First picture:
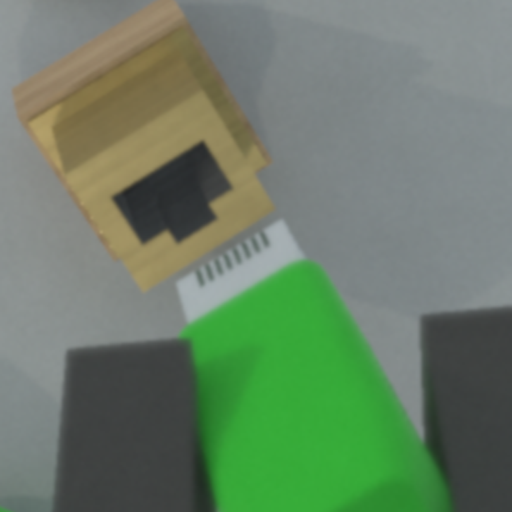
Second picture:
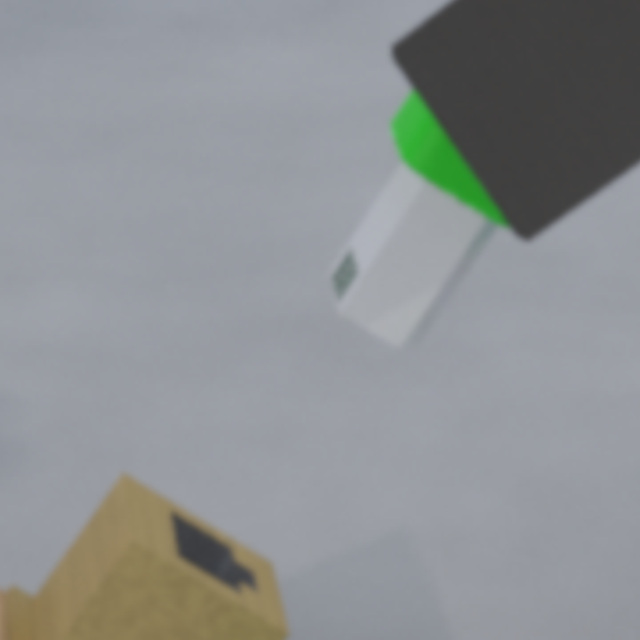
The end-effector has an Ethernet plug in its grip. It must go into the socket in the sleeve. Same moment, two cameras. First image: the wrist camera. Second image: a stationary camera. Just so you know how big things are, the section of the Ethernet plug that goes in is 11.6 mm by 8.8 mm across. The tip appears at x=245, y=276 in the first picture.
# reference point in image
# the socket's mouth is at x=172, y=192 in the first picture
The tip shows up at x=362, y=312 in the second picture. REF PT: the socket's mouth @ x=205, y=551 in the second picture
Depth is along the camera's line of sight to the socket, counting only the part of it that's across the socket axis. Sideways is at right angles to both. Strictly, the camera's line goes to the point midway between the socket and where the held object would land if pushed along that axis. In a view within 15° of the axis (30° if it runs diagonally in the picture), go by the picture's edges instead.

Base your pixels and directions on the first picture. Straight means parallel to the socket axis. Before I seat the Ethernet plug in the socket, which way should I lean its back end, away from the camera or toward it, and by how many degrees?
Away from the camera, by 3 degrees.

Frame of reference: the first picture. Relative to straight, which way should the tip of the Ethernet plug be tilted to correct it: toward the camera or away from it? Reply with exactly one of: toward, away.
toward
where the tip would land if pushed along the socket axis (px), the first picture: x=194, y=175

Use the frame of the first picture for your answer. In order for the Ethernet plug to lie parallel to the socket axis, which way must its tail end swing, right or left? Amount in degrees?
2° right

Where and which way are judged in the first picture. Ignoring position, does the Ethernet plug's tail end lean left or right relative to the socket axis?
left
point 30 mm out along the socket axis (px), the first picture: x=227, y=312

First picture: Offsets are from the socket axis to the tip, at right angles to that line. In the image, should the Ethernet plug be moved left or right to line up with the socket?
Left

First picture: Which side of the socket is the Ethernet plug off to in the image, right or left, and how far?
Right, 3.0 mm

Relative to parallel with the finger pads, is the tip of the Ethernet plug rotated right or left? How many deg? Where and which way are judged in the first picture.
9° left

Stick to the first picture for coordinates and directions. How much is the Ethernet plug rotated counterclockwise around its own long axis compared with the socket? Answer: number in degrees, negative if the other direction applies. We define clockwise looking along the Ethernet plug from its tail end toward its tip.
-1
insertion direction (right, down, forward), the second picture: [-0.60, 0.77, 0.21]
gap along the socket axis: 26.8 mm
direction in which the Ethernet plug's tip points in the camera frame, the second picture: [-0.57, 0.78, 0.26]
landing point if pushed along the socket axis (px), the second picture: x=199, y=537
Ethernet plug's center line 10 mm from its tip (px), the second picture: x=420, y=224

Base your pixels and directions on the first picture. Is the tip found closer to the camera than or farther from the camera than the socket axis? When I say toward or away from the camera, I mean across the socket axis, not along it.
closer
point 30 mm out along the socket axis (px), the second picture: x=390, y=297
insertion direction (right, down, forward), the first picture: [-0.24, -0.24, 0.94]
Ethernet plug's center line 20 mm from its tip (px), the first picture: x=285, y=375
